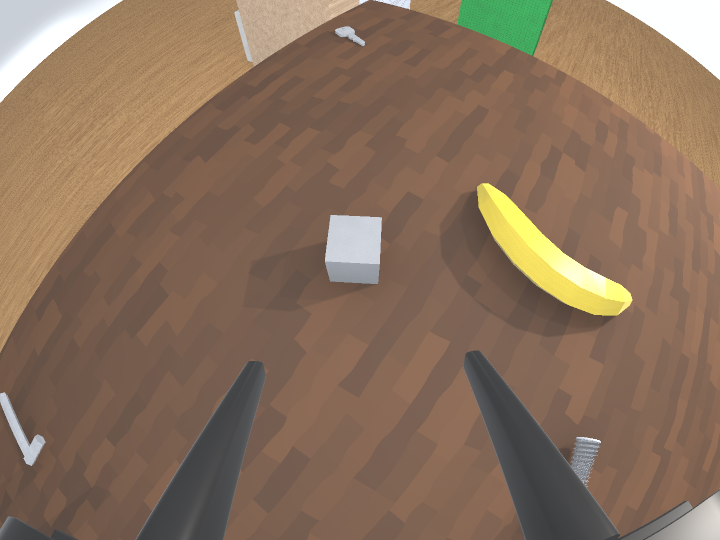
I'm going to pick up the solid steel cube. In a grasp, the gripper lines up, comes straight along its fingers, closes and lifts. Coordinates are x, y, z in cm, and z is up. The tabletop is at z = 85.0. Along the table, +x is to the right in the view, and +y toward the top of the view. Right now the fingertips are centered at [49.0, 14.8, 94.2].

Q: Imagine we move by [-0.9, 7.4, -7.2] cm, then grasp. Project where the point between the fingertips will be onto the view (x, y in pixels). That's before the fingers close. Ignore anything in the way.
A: [347, 243]

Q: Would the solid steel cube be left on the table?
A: No
